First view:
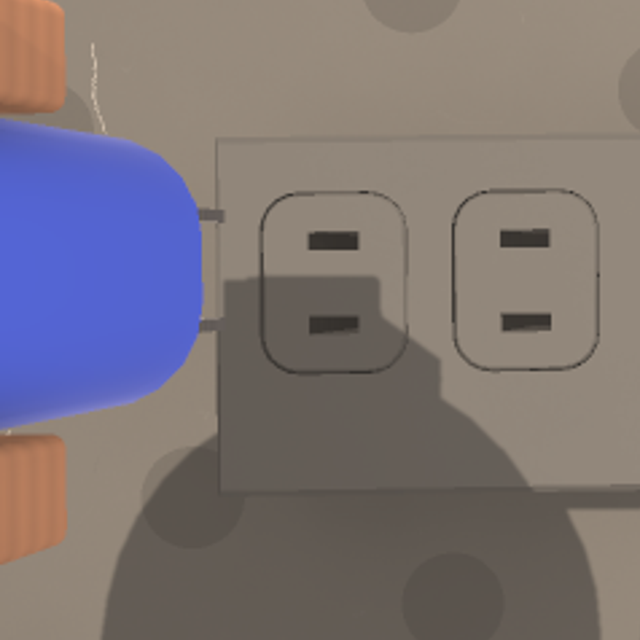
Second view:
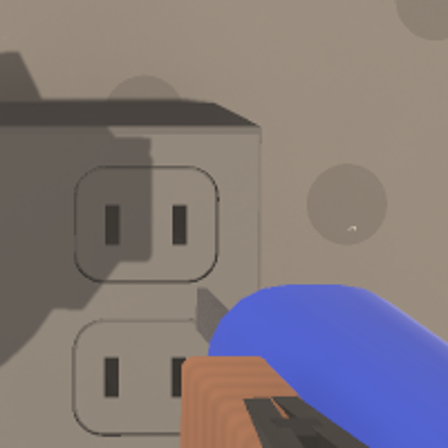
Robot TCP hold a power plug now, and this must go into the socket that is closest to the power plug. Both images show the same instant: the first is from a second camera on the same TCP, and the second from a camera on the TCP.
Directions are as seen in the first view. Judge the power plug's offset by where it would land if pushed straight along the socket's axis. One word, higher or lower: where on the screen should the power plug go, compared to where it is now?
lower

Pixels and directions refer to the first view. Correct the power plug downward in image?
Yes
